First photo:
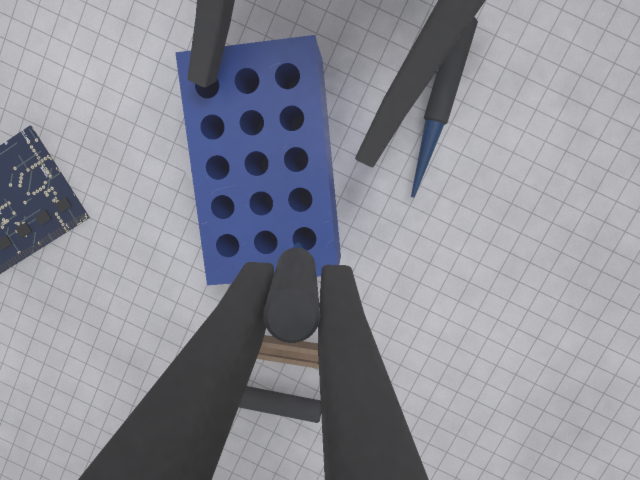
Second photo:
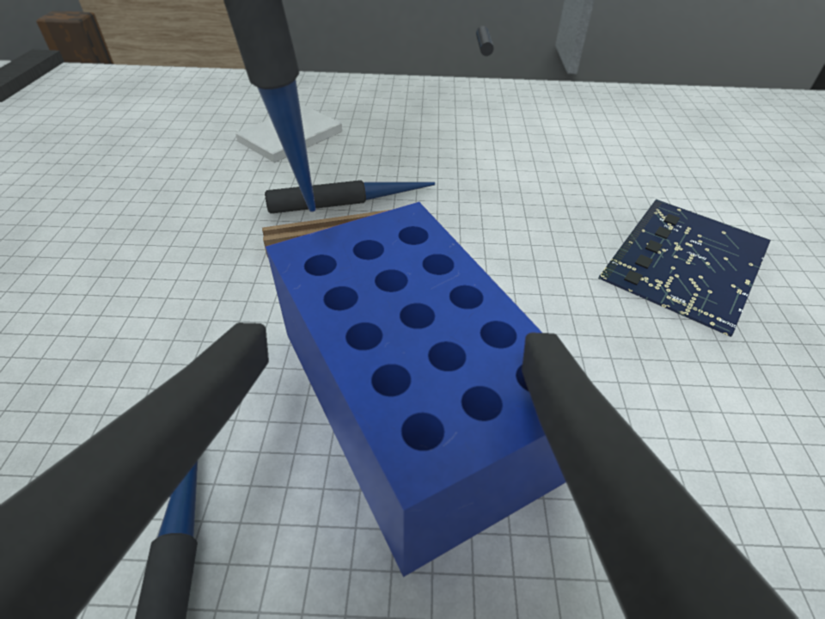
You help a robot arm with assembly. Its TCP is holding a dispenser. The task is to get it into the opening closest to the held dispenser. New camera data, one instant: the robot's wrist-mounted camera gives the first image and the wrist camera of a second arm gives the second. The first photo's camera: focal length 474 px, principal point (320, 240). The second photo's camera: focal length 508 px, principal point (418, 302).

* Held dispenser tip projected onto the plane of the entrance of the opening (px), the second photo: (321, 266)
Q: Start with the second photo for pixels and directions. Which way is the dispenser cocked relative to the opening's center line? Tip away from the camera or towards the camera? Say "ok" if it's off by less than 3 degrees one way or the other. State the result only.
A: ok
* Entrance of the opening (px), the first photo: (304, 239)
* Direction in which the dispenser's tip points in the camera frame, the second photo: [0.08, 0.68, 0.73]
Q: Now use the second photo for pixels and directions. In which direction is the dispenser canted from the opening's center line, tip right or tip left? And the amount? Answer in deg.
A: 6 degrees right
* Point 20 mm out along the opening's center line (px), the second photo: (312, 214)
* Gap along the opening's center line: 22.3 mm
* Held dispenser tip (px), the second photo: (312, 210)
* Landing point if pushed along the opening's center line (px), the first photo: (304, 236)
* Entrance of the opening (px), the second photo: (320, 265)
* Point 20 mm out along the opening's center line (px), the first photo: (298, 246)
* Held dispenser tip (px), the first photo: (298, 244)
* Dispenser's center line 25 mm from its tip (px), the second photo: (290, 131)
